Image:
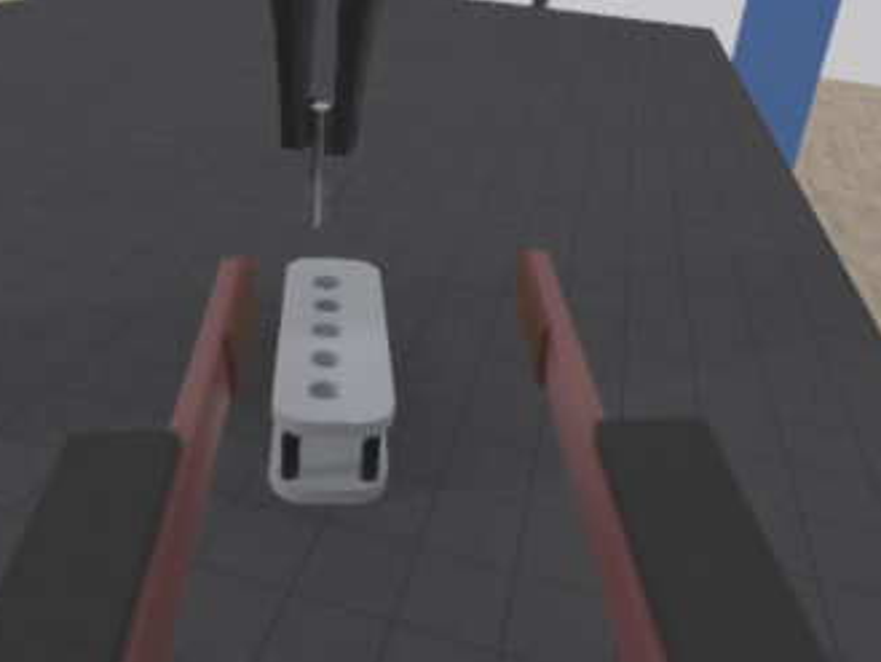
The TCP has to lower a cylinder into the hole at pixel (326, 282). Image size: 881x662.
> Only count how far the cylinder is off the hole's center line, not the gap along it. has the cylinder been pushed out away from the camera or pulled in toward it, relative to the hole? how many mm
pushed out away from the camera, 19 mm
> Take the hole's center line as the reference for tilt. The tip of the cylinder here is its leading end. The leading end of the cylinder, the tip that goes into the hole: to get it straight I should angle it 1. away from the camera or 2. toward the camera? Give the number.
2
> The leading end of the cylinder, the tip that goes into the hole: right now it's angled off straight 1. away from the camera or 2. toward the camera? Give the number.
1
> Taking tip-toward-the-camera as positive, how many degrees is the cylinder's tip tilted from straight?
-5.7 degrees
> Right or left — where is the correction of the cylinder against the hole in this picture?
Right
